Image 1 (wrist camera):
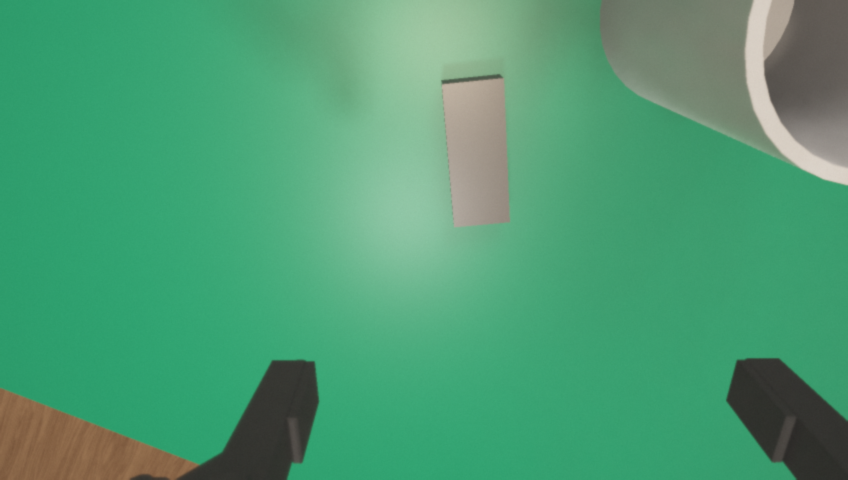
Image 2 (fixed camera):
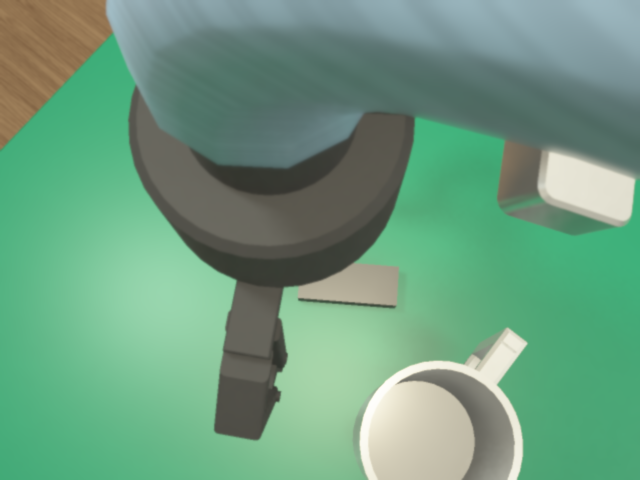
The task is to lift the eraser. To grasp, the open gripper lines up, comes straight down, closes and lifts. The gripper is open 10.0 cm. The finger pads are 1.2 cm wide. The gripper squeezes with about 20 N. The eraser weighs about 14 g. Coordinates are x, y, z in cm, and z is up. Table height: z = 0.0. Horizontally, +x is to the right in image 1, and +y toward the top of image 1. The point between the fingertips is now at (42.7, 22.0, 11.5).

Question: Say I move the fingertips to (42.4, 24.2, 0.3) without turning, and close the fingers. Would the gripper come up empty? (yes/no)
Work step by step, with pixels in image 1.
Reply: Open fingertips: (355, 166) and (597, 164)
Their height above the table: 0.3 cm
Way in: clear.
The fingers overlap it by 0.9 cm from their tips.
Width at the pads: 2.4 cm
Once gripped, the pads press on it about 5° from head-on.
Weight: about 14 g
Center of mass: (476, 152), 0.6 cm horizontally from the middle of where it's gripped
The pads can hold that.
Answer: no

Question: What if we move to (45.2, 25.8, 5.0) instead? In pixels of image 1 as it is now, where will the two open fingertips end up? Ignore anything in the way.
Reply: (422, 157) and (733, 155)

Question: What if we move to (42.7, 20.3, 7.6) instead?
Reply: (343, 348) and (657, 347)

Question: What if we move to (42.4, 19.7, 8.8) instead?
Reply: (327, 385) and (655, 384)
